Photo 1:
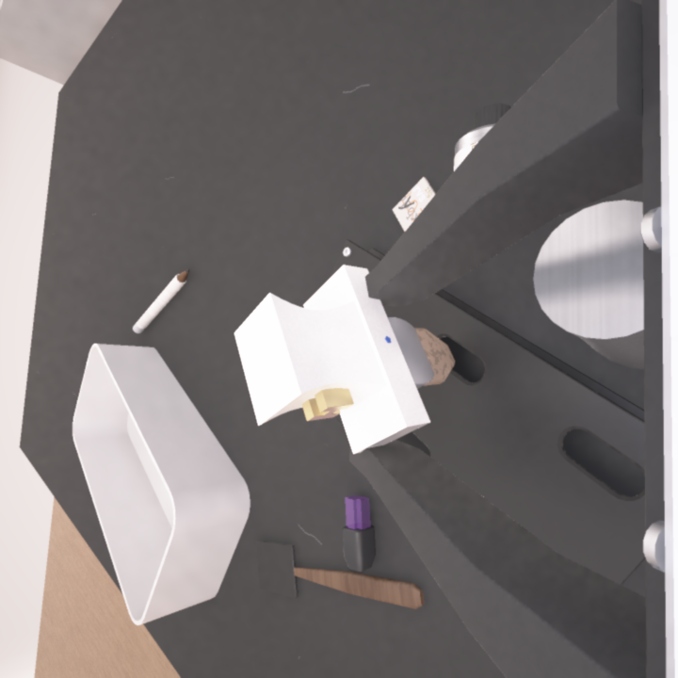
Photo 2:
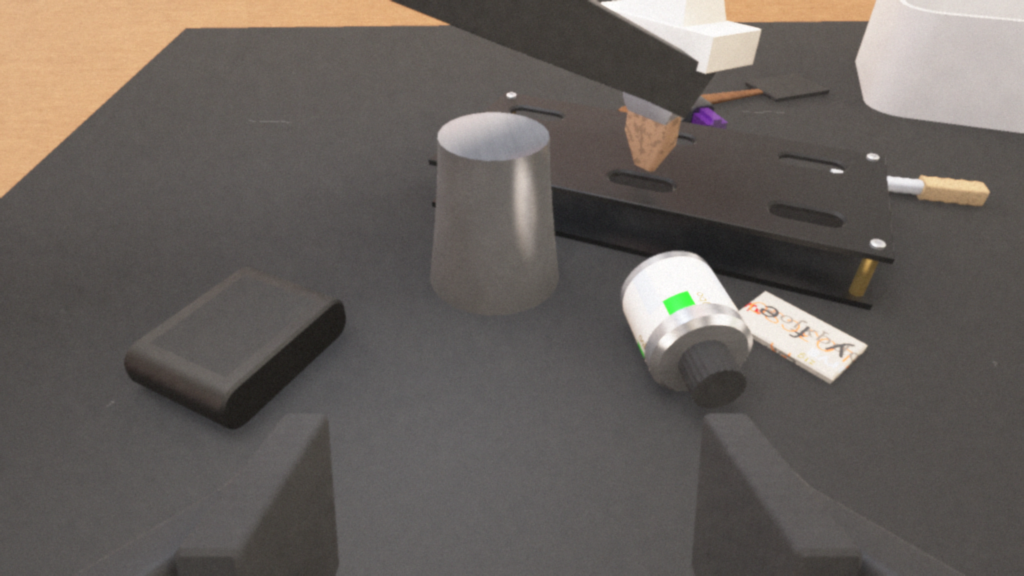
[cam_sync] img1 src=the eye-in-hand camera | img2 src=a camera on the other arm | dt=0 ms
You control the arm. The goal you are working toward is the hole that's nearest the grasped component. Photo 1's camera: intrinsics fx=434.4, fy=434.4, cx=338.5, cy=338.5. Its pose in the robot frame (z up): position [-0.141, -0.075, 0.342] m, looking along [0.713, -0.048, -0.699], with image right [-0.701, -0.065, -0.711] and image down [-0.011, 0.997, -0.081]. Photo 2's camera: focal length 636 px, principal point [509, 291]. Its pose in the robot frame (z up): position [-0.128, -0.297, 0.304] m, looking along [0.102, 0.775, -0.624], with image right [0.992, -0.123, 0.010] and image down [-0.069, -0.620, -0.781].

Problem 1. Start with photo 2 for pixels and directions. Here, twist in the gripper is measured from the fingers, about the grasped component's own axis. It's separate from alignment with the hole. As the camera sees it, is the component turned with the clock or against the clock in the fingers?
against

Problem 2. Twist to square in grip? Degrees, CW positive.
+27°

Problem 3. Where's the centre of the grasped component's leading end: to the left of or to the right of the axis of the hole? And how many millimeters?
0.4 mm right

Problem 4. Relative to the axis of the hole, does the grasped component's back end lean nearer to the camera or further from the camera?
further
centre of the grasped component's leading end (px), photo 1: [448, 355]
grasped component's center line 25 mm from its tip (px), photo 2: [655, 103]
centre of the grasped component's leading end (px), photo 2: [644, 167]
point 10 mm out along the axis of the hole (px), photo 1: [443, 357]
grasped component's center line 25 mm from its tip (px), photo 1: [408, 356]

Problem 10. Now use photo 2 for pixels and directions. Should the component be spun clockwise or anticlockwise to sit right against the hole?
anticlockwise
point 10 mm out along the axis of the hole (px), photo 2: [644, 157]

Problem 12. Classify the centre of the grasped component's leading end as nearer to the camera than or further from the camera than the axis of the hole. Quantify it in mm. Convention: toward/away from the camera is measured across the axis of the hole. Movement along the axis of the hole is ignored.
1.1 mm nearer
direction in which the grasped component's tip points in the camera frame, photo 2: [-0.05, 0.83, 0.56]
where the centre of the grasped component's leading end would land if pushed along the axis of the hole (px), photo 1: [456, 356]
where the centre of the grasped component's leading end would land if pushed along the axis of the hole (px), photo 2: [642, 181]
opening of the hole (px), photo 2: [641, 180]
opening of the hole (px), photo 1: [456, 358]
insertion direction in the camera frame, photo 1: [0.71, 0.08, 0.70]

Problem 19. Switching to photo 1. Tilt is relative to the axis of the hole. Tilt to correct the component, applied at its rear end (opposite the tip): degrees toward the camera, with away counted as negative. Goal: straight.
3°

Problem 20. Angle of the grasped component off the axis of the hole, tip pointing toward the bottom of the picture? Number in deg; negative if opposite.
-4

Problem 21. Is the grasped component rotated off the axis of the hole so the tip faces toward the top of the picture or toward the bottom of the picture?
up
